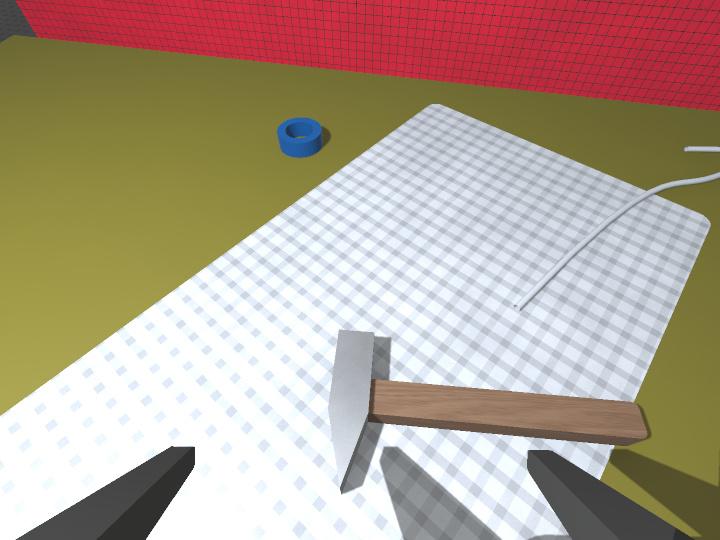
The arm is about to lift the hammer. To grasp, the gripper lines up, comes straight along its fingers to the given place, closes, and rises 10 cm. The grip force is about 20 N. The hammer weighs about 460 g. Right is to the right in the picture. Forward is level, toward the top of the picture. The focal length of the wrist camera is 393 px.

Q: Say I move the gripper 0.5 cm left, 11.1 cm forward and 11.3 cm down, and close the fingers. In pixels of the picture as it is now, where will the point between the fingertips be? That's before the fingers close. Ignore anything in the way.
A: [353, 326]

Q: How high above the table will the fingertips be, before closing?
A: 2.6 cm

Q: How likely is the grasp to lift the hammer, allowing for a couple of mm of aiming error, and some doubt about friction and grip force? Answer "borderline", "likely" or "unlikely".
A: borderline

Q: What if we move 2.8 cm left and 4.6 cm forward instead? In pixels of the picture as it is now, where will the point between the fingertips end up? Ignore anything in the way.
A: [290, 331]

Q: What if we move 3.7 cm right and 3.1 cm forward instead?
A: [458, 368]
